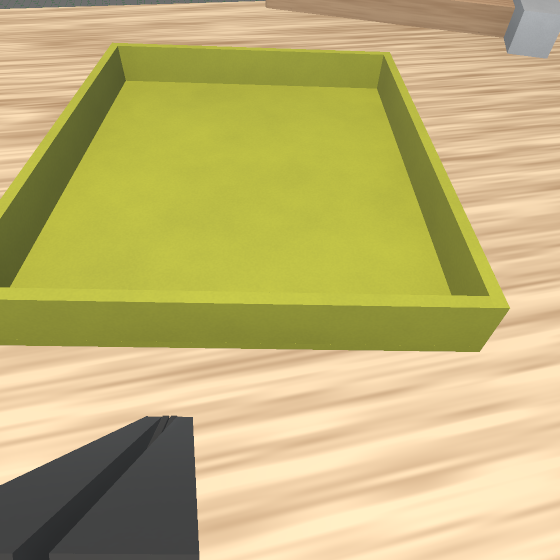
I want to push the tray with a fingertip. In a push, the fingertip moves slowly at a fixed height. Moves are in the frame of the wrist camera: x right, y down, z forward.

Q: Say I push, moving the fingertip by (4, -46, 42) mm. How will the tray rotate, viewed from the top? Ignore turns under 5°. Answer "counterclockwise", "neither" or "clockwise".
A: neither

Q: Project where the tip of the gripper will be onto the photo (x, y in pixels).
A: (217, 235)

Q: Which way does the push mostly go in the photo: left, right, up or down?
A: up

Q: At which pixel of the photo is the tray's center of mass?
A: (244, 164)
